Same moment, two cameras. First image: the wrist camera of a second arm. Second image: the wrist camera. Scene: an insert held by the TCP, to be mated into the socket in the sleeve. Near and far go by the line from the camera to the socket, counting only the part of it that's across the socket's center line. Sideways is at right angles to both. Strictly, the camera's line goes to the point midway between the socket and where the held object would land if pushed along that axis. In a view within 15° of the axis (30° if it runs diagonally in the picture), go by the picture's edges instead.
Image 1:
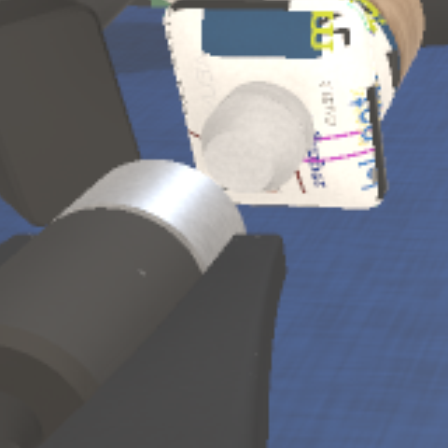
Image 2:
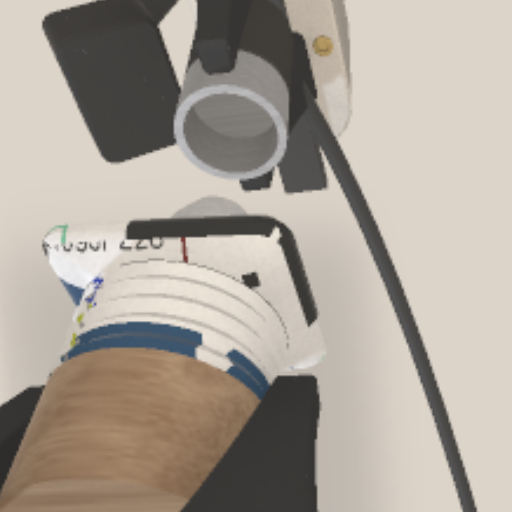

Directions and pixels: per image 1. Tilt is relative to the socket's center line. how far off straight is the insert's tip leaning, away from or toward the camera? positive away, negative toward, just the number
+8°

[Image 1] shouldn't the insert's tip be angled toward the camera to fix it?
yes

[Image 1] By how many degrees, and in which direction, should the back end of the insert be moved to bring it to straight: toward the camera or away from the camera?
8°, away from the camera

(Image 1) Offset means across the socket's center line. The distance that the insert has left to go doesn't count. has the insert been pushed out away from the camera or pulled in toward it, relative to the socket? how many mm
pulled in toward the camera, 1.9 mm

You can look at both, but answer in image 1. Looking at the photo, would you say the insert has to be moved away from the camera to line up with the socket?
Yes

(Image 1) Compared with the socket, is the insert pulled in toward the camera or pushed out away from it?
Pulled in

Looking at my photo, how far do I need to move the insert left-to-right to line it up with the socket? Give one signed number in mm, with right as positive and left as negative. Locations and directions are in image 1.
-1.1 mm

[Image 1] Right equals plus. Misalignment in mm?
1.1 mm

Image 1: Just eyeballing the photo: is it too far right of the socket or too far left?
It's too far right.
